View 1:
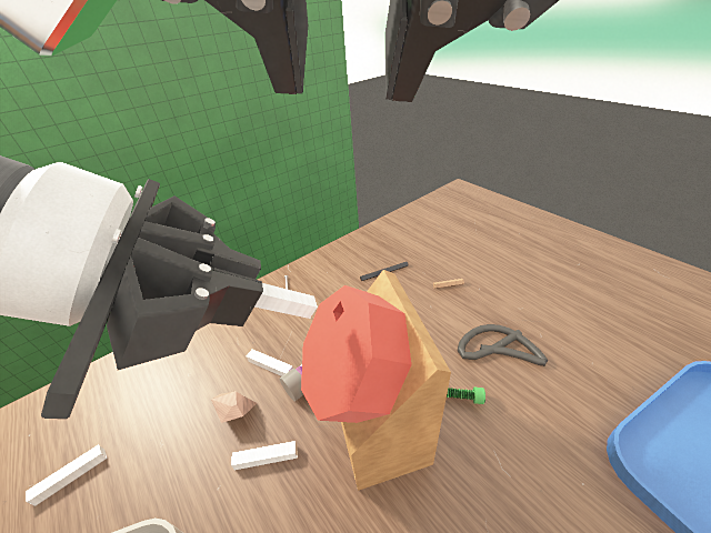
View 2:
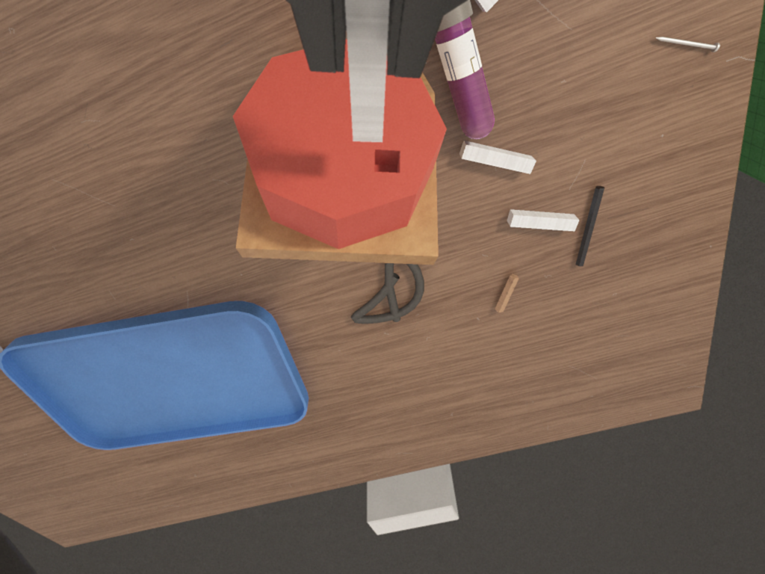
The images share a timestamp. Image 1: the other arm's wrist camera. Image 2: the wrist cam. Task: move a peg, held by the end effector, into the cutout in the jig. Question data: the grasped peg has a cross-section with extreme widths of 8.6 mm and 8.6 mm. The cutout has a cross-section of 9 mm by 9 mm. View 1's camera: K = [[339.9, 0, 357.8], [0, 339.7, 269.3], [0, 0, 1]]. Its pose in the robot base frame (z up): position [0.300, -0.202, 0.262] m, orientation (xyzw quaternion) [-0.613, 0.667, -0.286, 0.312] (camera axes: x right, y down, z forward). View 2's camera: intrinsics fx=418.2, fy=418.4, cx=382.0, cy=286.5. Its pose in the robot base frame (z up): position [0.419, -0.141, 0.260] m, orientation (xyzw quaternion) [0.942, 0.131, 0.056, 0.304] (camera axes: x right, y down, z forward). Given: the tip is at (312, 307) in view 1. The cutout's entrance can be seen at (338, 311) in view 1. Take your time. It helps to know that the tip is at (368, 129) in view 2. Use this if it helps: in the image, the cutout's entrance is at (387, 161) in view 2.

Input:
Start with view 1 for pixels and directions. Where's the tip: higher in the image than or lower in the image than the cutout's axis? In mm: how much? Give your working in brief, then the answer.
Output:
Tip at (312, 307), cutout at (338, 311)
Gap along the axis ≈ 21.0 mm
Pushed straight in, it lands at (344, 315)
Its miss has a component of 2.9 px toward the bottom of the picture
Scale that way ≈ 1.75 px/mm
Offset = 2.9 / 1.75 = 1.7 mm
=> 1.7 mm lower

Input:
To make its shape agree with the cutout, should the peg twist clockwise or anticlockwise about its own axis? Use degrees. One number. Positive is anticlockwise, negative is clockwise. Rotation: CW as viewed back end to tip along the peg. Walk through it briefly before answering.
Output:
Across its tip, its midline runs from (308, 312) to (316, 301)
Matched to the cutout, that would run from (308, 312) to (316, 301)
So it's rolled about 0°
=> 0

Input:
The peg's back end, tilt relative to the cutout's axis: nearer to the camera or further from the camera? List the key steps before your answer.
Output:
If it were straight, the peg would be seen about 64° from end-on
It's seen about 62° from end-on
Its back end leans 64 - 62 = 2° nearer to the camera, so its tip points further from the camera
=> Nearer

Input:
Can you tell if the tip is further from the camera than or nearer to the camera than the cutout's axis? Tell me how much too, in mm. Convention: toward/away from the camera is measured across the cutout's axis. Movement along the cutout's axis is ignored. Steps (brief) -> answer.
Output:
View 1: tip at (312, 307), cutout at (338, 311)
View 2: tip at (368, 129), cutout at (387, 161)
Let g be the gap along the axis, d the offset away from view 1's camera, and s the offset downward in view 1
s ≈ 1.6 mm
In view 1 it looks 14.1 mm out along the axis: 0.86 g + 0.51 d = 14.1
In view 2 it looks -6.9 mm across the axis (right is positive): 0.72 d - 0.69 s = -6.9
Solving: g = 21.2 mm, d = -8.0 mm
=> 8.0 mm nearer
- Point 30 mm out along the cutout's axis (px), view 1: (292, 298)
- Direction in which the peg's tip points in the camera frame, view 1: [0.79, 0.26, 0.55]
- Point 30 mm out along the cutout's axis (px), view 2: (395, 99)
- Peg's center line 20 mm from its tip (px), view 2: (368, 78)
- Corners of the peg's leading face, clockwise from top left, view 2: (354, 117), (382, 118), (382, 142), (353, 141)
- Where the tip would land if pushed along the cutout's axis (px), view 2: (366, 169)

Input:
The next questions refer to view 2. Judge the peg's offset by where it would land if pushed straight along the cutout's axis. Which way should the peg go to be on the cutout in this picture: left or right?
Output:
right

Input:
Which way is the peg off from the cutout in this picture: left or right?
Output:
left
